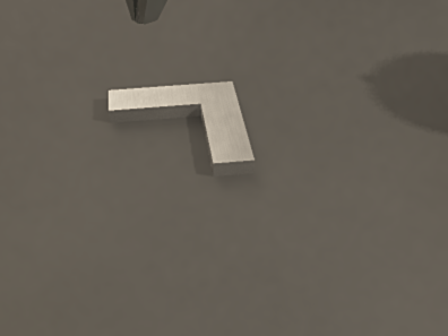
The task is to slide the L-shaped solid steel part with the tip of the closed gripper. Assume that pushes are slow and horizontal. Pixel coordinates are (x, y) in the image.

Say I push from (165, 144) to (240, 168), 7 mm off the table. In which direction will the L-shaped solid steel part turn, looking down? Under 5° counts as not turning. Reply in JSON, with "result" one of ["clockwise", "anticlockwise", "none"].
{"result": "anticlockwise"}
